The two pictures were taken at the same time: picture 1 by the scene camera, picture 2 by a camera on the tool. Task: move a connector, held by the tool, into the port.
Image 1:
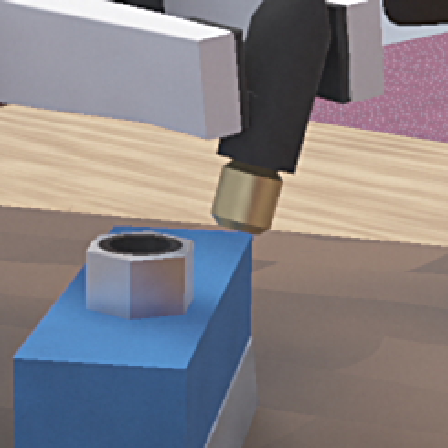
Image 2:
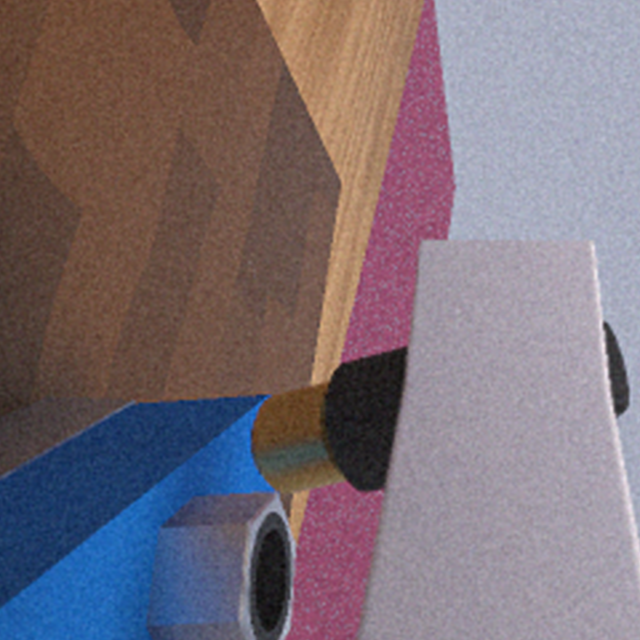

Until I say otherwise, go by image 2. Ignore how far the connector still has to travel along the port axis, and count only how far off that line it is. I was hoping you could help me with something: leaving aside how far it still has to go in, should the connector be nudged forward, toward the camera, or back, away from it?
back
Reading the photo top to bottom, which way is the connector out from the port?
Toward the top
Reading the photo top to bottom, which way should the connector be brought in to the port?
Toward the bottom
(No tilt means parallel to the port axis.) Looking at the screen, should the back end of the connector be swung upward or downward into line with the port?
downward
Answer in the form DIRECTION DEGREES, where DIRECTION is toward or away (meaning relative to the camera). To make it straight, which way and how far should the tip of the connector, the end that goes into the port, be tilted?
toward 15
